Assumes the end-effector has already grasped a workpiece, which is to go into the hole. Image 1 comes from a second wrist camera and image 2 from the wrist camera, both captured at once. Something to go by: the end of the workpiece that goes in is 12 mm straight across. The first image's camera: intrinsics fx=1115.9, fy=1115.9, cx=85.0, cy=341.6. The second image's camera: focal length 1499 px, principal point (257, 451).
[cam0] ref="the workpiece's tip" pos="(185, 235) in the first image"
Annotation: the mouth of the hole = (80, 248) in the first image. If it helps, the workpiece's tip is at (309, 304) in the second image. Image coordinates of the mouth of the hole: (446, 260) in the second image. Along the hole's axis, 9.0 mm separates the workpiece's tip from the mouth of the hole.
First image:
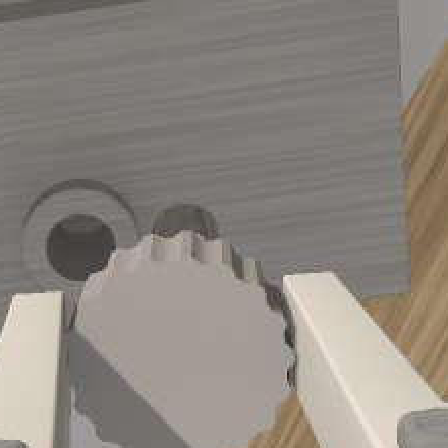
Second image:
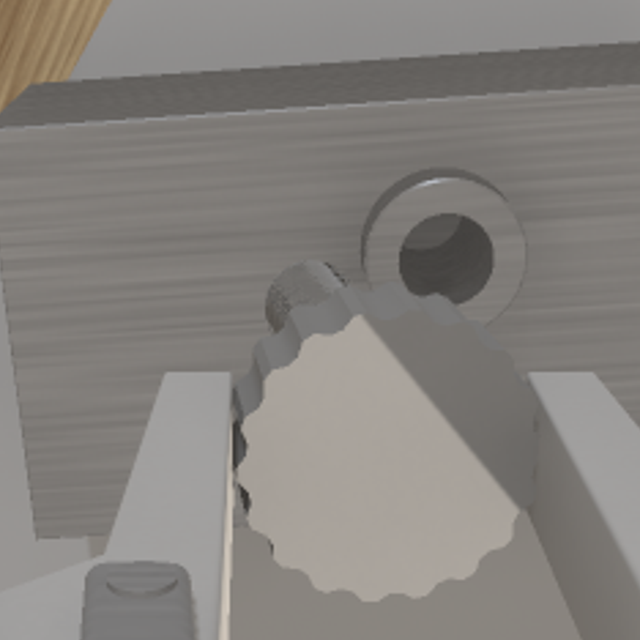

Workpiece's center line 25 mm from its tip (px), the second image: (339, 361)
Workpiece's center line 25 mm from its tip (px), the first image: (182, 283)

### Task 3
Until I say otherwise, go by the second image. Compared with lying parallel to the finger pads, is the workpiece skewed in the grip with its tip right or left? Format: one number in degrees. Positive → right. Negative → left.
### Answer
-5.9

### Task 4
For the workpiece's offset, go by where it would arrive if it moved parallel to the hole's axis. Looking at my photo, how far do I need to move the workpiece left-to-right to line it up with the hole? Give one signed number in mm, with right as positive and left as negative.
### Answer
+18.5 mm

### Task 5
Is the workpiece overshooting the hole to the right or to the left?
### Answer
left
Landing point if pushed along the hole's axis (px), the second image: (307, 285)
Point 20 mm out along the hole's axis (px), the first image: (80, 282)
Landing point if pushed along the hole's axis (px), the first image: (181, 221)
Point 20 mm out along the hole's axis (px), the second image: (466, 300)
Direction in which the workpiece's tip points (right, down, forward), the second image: [-0.10, -0.35, 0.93]

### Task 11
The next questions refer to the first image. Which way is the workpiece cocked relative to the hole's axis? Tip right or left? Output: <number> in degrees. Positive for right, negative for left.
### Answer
5.9

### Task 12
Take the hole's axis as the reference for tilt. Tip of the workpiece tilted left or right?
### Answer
Right
